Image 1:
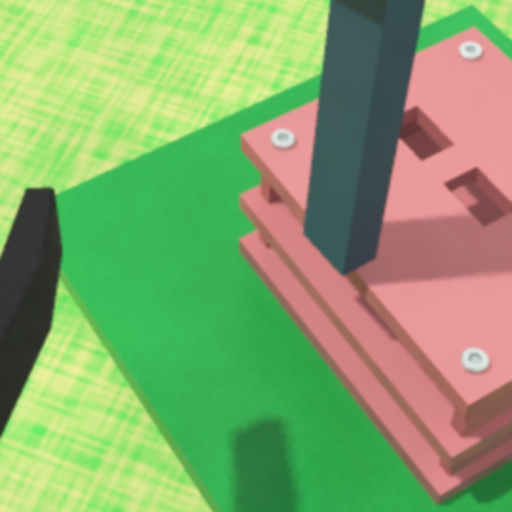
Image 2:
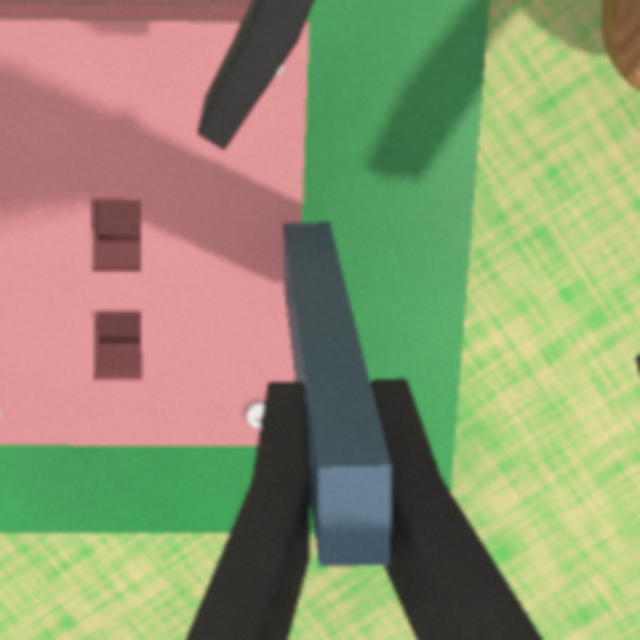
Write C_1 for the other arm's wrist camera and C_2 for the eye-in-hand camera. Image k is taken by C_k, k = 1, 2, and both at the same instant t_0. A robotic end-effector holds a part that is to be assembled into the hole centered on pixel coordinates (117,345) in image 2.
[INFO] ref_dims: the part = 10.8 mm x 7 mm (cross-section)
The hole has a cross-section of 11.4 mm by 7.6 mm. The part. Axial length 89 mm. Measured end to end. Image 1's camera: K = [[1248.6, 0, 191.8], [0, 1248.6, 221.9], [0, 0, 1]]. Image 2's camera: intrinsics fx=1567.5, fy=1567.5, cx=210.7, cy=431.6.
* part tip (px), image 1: (339,246)
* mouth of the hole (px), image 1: (419,132)
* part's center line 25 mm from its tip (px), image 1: (354,143)
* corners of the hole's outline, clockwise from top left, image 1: (383,121), (416,105), (455,144), (421,161)
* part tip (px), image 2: (306,257)
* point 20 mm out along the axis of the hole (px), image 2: (113,391)
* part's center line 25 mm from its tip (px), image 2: (316,310)
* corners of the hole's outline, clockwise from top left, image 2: (92,310), (141,310), (142,380), (93,379)
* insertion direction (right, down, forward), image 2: [-0.03, -0.38, 0.92]
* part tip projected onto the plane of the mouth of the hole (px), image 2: (305,251)
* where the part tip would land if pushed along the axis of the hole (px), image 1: (337,256)
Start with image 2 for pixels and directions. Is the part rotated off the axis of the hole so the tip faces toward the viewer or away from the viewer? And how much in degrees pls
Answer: 0°
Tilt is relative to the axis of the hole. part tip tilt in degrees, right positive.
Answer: 2
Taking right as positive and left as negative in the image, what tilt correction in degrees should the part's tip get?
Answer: -2°
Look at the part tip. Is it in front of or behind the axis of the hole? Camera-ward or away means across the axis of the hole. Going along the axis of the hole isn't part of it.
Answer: in front
